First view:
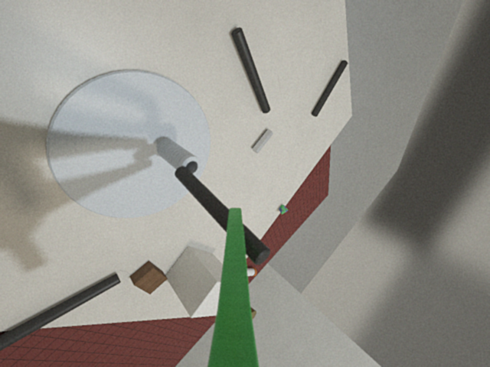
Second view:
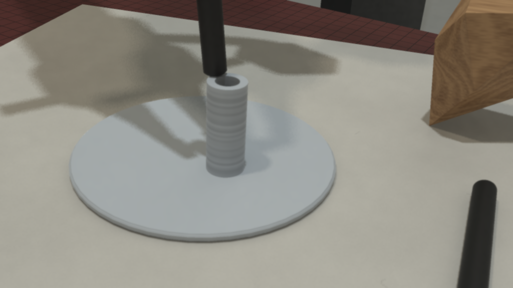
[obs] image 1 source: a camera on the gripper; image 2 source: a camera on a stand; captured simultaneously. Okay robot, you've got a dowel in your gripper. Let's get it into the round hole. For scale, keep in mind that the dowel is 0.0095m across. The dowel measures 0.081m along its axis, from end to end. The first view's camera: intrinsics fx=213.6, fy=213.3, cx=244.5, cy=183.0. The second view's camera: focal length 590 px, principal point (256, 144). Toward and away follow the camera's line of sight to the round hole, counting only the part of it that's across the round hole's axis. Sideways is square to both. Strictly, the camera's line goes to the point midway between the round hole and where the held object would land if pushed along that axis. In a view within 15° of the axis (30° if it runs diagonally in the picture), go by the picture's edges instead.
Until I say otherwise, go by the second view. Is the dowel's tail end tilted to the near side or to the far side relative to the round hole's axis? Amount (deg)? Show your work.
If it were straight, the dowel would be seen about 67° from end-on
It's seen about 65° from end-on
Its tail end leans 67 - 65 = 2° to the near side, so its tip points to the far side
=> near side, 2°
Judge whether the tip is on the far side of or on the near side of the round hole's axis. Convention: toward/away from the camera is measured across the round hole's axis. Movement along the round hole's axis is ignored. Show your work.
The second view: tip at (215, 72), round hole at (227, 81)
The first view: tip at (180, 171), round hole at (191, 167)
Let g be the gap along the axis, d the offset away from the second view's camera, and s the offset to the right in the second view
s ≈ -4.8 mm
In the second view it looks 3.4 mm out along the axis: 0.91 g + 0.41 d = 3.4
In the first view it looks -3.9 mm out along the axis: 0.62 g - 0.75 d - 0.24 s = -3.9
Solving: g = 0.5 mm, d = 7.2 mm
=> far side
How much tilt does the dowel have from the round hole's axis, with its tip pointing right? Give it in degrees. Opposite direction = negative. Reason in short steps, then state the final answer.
Tip at (215, 72)
20 mm back along its center line: (211, 24)
If it were straight, that would be at (216, 23)
The difference has a component of 4.7 px left
At about 2.63 px/mm, that's 4.7 / 2.63 = 1.8 mm
Its tail end leans asin(1.8 / 20) = 5° that way, so its tip points right
=> 5
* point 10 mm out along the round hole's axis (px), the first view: (199, 173)
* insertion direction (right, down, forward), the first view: [-0.66, -0.43, 0.61]
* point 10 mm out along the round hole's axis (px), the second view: (228, 57)
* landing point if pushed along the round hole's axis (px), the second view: (215, 73)
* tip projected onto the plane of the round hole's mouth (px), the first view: (180, 171)
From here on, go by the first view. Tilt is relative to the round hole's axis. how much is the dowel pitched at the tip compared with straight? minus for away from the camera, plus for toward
+3°
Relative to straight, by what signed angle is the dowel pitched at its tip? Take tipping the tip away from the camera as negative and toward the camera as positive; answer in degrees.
+3°
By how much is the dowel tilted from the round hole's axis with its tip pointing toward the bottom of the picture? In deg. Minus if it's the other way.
-4
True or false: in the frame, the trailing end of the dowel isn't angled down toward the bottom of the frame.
False
